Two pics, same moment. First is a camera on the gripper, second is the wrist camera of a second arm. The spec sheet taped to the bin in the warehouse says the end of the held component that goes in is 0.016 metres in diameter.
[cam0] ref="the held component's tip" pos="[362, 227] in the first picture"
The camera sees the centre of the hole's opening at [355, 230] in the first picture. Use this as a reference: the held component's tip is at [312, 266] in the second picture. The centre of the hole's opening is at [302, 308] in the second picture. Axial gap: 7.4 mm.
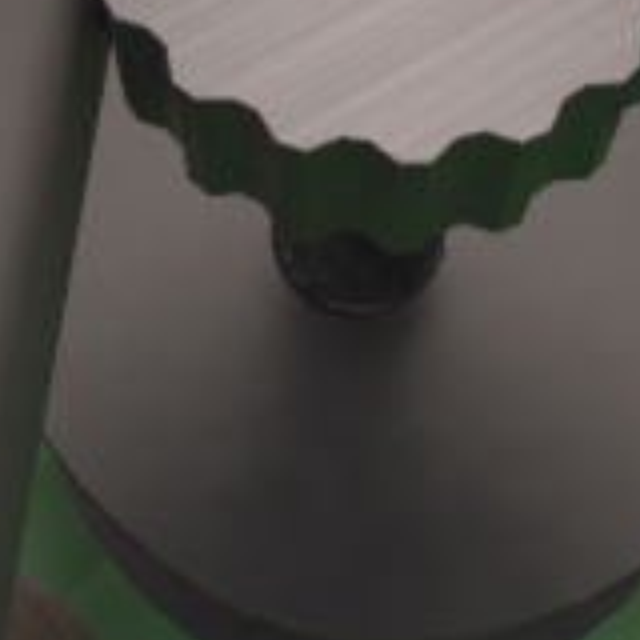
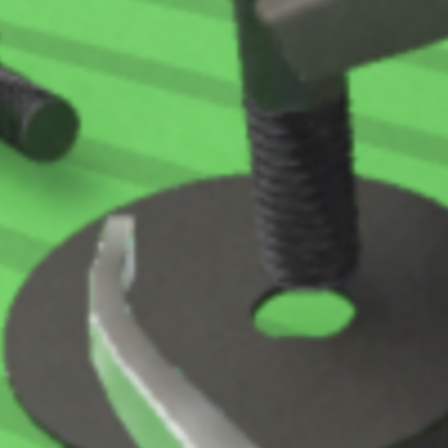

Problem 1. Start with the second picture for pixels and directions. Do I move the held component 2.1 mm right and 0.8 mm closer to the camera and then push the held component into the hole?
Not yet. That move goes the wrong way. Shift the held component 2.1 mm left and 0.8 mm closer to the camera. Then slide it straight in.
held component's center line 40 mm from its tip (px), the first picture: [376, 48]
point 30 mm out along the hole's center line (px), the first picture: [364, 110]
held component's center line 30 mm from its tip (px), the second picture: [296, 96]
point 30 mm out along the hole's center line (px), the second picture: [286, 144]
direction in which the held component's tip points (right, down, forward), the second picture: [0.08, 0.85, 0.52]
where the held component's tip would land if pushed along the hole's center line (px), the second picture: [315, 304]
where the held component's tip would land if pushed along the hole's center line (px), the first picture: [360, 253]
